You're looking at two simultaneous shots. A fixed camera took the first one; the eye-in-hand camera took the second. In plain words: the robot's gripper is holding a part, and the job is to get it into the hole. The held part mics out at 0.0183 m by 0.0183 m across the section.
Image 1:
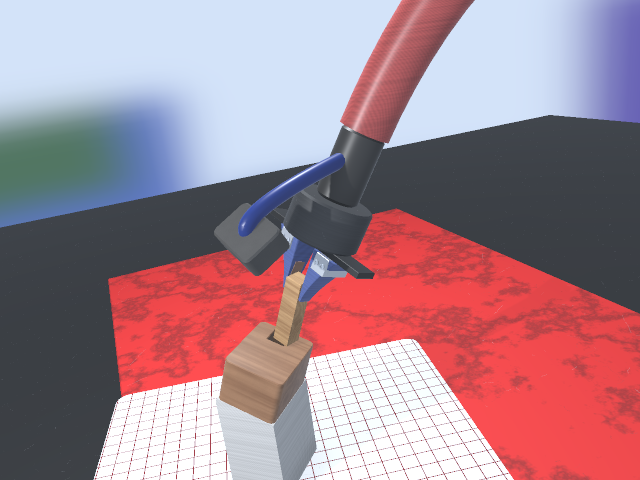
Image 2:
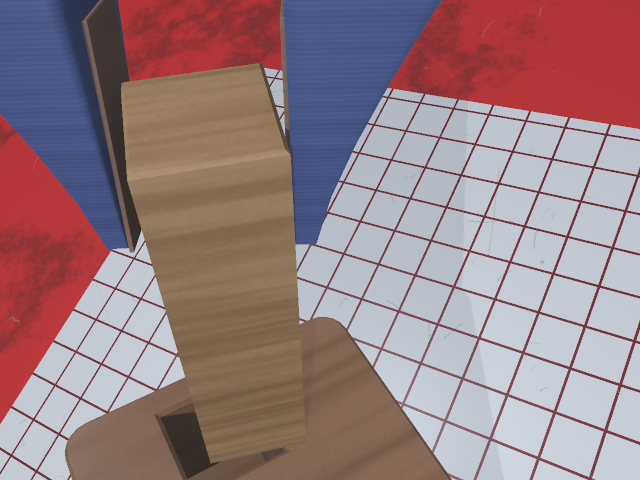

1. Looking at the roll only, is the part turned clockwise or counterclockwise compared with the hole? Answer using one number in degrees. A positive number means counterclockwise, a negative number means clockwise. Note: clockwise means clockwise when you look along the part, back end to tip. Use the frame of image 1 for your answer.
-16
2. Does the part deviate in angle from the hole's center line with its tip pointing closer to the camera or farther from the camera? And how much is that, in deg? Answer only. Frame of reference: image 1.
0 deg
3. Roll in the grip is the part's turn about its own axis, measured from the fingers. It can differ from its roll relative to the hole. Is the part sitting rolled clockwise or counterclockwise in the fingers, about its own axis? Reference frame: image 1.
Counterclockwise
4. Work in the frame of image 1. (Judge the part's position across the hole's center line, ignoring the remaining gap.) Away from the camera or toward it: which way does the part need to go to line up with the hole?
away
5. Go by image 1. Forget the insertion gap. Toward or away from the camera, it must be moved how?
Away from the camera
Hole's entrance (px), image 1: (279, 337)
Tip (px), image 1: (285, 339)
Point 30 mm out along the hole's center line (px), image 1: (284, 313)
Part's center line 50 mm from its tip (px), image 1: (295, 298)
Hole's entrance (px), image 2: (221, 432)
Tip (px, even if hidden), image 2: (251, 411)
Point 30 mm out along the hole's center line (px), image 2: (200, 348)
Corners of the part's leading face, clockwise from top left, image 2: (202, 382), (285, 365), (302, 441), (213, 461)
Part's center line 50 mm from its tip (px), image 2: (222, 246)
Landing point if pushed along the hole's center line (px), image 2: (251, 413)
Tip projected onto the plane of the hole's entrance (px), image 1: (285, 339)
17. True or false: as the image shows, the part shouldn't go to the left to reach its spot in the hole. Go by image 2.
False
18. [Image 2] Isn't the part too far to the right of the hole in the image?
Yes
